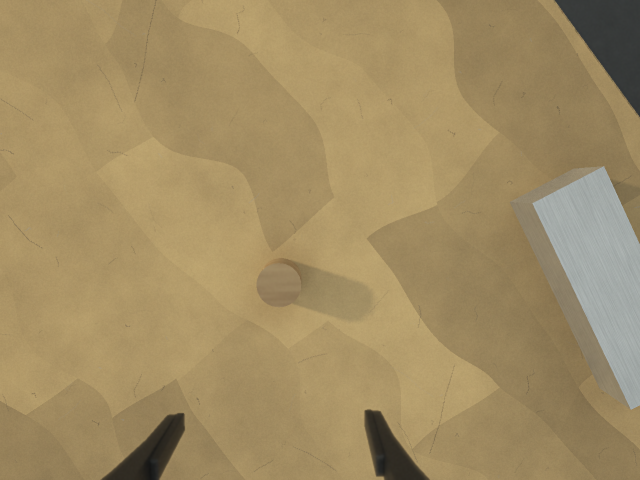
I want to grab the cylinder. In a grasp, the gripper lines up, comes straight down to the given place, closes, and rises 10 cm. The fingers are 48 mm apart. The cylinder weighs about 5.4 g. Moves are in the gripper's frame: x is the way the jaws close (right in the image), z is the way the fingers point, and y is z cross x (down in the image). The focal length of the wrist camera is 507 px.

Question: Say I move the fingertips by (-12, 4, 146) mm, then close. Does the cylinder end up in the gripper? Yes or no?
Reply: No

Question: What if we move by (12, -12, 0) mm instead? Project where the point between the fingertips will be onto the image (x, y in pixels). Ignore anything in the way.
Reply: (321, 376)

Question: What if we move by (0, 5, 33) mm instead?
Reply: (281, 388)
